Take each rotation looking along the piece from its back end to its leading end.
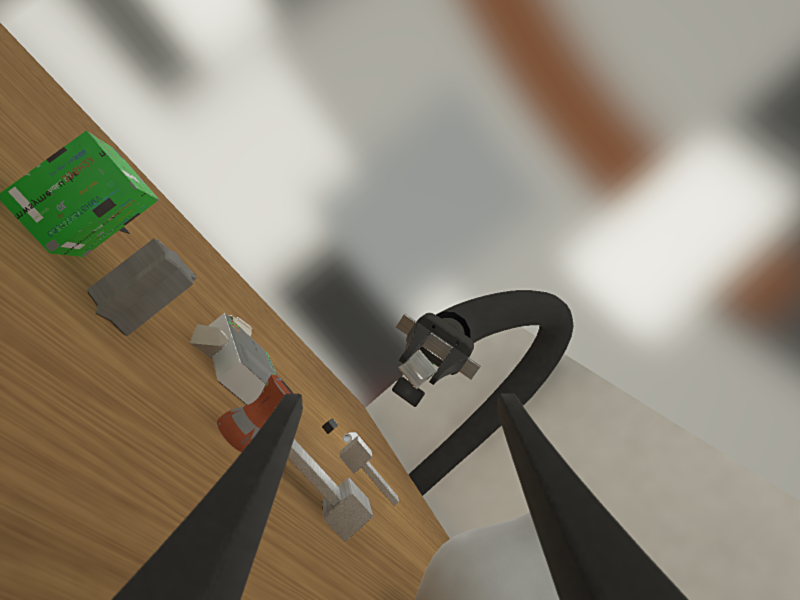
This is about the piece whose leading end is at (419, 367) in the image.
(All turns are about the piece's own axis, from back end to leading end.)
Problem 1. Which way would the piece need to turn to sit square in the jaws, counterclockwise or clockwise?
Clockwise
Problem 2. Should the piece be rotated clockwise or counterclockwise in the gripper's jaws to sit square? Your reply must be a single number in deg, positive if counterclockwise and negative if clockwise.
-14
